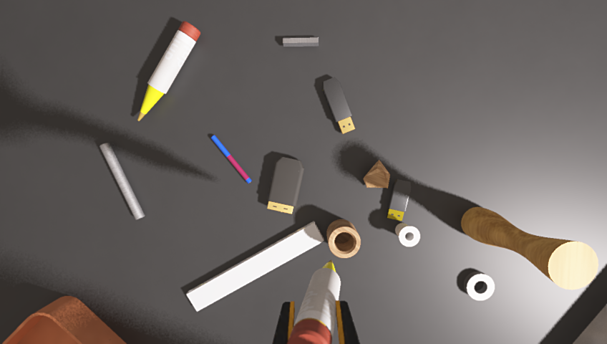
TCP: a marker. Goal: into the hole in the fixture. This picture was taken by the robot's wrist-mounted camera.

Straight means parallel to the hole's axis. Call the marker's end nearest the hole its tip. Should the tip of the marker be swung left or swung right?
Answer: It should be swung left.
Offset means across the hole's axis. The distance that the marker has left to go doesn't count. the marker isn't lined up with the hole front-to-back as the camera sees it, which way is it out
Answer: forward, toward the camera
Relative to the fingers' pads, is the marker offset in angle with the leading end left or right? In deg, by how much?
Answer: 8.7° right
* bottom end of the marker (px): (331, 261)
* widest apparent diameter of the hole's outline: 20 px
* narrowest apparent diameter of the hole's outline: 19 px
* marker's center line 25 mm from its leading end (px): (327, 276)
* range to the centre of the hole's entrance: 27.8 cm
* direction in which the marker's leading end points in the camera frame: [0.16, -0.08, 0.98]
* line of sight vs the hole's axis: 18.0°
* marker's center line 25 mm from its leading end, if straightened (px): (333, 276)
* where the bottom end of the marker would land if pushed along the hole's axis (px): (326, 236)
